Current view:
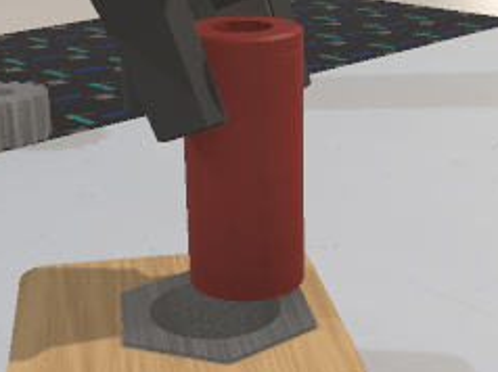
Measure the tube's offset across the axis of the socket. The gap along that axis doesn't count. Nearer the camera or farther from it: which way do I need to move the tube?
Nearer the camera.
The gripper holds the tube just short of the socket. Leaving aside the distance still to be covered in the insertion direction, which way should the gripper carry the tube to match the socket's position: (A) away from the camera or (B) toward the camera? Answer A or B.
B
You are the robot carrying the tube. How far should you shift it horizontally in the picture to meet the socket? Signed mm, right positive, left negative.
-7.9 mm
